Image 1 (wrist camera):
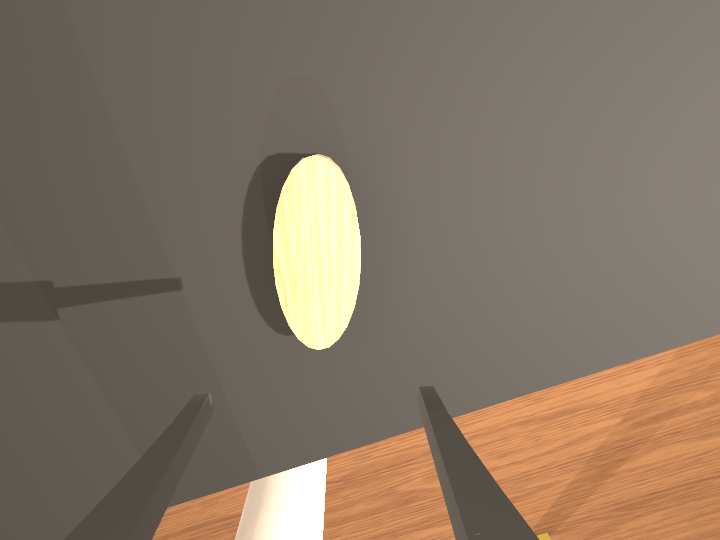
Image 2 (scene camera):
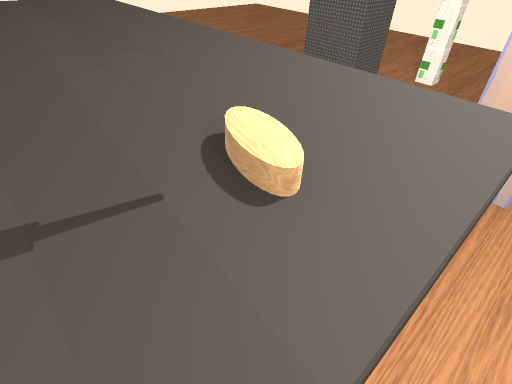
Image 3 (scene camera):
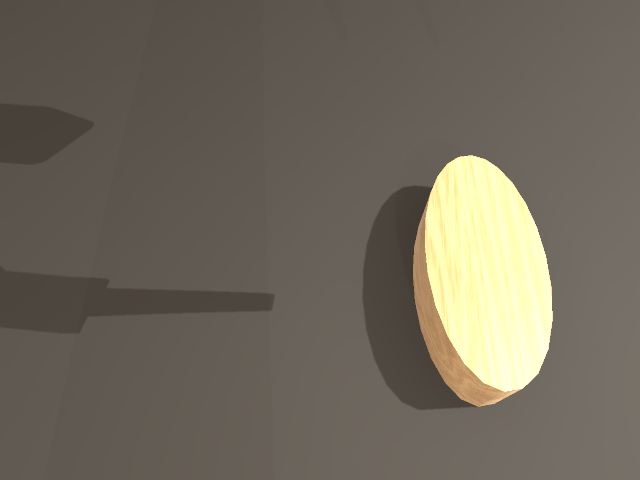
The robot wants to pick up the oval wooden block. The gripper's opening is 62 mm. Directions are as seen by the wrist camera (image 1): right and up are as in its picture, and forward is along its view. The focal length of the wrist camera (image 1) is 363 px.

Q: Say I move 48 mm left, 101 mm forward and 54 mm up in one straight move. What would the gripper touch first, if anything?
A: The oval wooden block
